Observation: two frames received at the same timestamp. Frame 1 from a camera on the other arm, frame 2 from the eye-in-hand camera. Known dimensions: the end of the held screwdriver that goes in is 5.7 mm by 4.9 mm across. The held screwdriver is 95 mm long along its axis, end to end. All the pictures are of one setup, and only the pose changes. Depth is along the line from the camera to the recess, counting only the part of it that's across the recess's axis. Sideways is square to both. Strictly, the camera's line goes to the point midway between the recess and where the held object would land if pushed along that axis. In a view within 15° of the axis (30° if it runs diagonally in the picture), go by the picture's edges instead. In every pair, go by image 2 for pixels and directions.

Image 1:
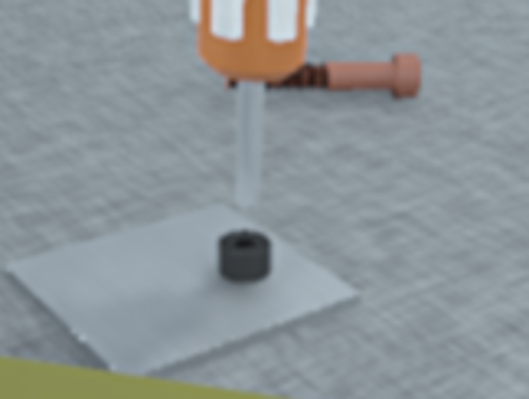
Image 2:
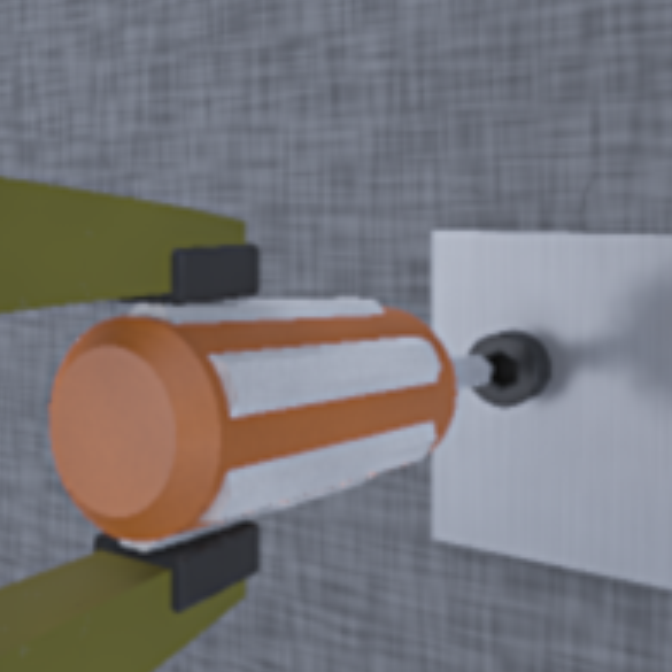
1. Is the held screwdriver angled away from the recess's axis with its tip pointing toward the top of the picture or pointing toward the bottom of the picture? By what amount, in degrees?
down, 3°
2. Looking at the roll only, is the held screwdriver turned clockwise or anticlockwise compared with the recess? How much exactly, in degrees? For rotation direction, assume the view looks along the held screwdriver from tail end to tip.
clockwise, 10°
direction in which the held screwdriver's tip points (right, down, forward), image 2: [0.61, 0.07, 0.79]

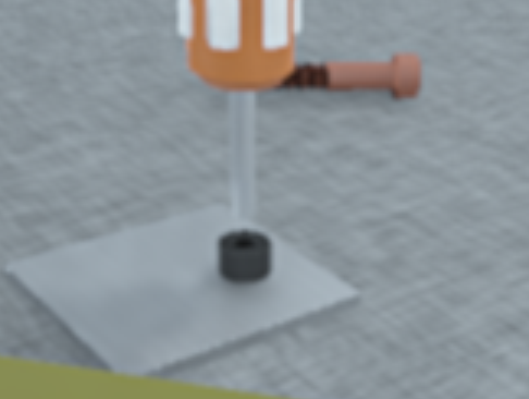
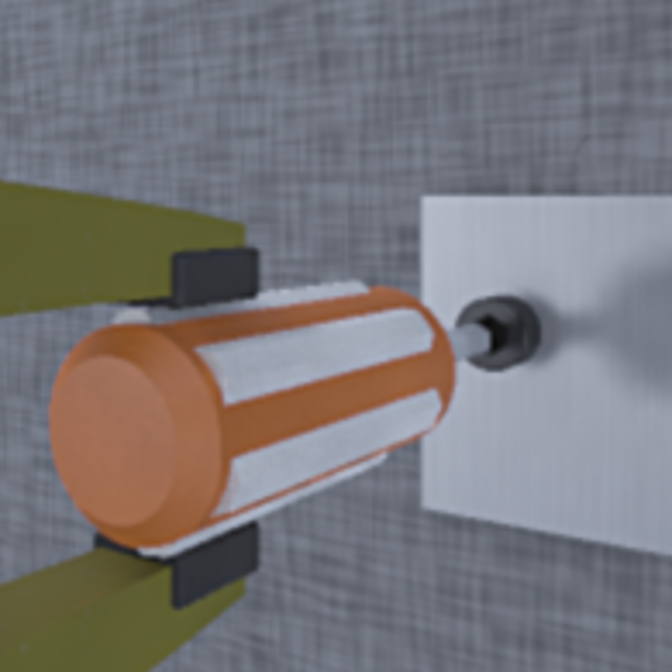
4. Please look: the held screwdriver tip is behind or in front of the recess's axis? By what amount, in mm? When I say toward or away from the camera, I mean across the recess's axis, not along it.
in front, 0.1 mm
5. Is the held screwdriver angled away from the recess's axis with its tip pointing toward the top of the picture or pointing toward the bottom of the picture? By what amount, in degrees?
0°
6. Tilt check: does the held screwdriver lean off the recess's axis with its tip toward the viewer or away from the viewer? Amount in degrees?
0°
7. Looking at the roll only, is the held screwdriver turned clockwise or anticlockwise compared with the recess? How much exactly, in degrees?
0°
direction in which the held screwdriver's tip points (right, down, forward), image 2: [0.61, 0.00, 0.79]
